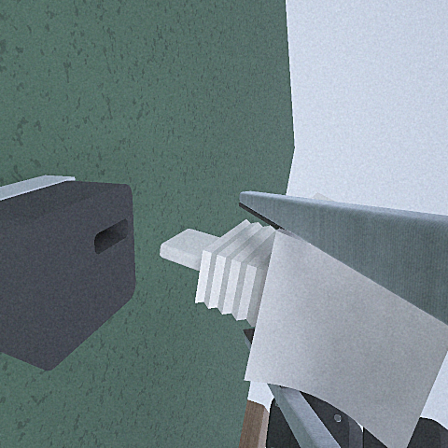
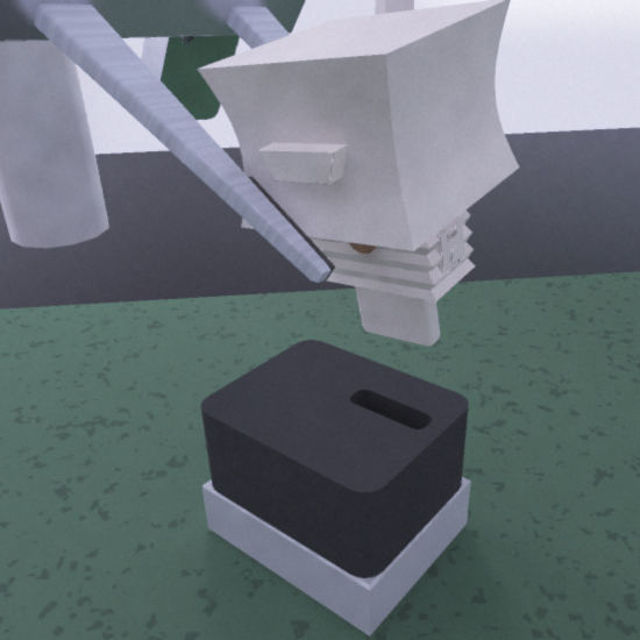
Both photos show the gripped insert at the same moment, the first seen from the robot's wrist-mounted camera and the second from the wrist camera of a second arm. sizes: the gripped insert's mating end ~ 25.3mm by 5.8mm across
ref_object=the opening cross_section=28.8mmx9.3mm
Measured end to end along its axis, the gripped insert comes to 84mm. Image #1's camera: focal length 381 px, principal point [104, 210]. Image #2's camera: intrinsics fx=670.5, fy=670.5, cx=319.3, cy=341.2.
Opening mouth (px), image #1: [112, 235]
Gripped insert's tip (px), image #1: [174, 241]
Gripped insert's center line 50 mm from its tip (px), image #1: [305, 284]
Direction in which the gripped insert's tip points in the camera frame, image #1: [-0.78, -0.24, 0.58]
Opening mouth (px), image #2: [389, 408]
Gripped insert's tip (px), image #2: [400, 333]
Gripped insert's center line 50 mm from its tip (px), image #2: [374, 172]
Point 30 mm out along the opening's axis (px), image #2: [391, 326]
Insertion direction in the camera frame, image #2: [0.03, 0.87, 0.49]
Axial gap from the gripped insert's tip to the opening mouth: 28.5 mm
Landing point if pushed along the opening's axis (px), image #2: [398, 411]
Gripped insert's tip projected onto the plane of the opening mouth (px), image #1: [116, 233]
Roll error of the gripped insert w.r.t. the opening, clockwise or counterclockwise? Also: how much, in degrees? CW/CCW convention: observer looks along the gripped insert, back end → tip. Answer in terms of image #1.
0°
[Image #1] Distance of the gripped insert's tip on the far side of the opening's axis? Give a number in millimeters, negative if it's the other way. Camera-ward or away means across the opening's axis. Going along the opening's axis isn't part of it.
+3.0
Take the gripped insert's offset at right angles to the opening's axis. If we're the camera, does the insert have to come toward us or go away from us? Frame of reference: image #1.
toward us
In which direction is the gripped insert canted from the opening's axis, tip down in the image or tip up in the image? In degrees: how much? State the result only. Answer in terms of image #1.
Up, 9°
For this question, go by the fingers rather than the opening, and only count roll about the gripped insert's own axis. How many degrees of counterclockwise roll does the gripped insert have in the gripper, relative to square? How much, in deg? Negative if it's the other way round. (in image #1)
-1
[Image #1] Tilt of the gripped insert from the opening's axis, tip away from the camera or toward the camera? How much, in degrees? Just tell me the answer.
Away, 3°
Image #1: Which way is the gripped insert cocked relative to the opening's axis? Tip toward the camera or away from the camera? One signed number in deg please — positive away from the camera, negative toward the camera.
+3
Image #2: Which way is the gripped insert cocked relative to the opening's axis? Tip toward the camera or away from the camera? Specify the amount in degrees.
Away, 3°
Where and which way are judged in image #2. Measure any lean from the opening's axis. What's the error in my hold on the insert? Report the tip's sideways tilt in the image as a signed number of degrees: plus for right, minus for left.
9°
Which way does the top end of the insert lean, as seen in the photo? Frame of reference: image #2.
Left
